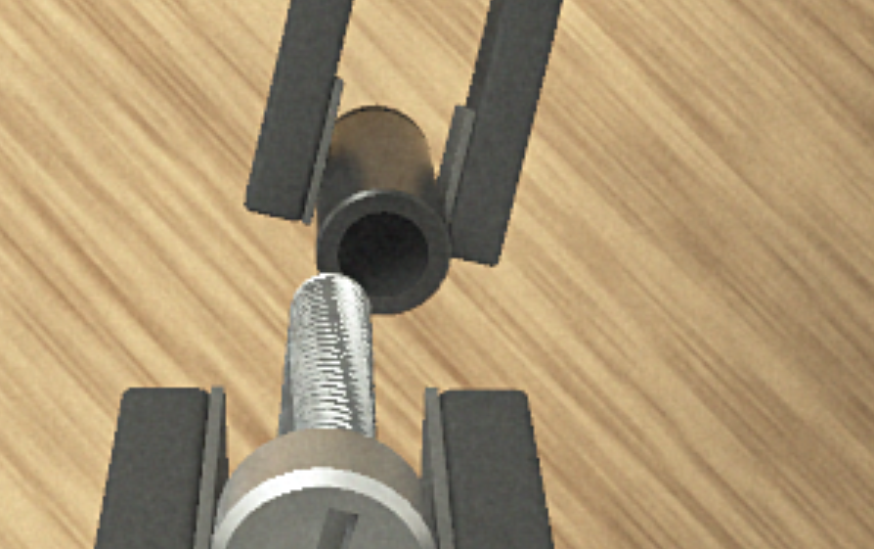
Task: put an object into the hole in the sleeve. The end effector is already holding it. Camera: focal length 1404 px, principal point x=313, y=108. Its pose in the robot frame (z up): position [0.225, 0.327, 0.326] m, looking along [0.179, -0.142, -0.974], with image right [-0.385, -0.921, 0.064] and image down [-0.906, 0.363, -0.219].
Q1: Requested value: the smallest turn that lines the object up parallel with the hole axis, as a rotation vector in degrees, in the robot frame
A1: [0, -2, 1]
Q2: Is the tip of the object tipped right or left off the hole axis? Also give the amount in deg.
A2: right, 1 degree
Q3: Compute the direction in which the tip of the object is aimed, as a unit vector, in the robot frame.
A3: [0.38, -0.24, -0.89]
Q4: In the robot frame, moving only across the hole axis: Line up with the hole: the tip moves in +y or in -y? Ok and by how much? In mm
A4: -y, 5.7 mm
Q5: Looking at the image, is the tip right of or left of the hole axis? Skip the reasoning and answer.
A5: left
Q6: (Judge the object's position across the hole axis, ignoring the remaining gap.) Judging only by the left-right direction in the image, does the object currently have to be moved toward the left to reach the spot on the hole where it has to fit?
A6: No
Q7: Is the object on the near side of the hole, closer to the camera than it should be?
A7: No
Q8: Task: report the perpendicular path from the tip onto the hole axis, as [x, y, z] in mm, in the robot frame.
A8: [-0.4, -5.7, 1.4]
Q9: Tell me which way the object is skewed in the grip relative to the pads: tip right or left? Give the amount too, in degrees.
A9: right, 1 degree
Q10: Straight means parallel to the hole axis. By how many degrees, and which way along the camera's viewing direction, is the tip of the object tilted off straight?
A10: 2° away from the camera
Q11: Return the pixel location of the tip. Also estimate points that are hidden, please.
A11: x=330, y=309
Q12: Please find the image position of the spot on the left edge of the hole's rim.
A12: x=337, y=257
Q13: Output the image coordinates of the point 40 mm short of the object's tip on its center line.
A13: x=324, y=523
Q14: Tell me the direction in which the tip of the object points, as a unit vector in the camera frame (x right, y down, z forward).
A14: [0.02, -0.24, 0.97]
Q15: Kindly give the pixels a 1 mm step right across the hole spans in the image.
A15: 9.7
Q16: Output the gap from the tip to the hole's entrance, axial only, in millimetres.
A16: 9.0 mm
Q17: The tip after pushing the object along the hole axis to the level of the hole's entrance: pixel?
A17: x=330, y=273
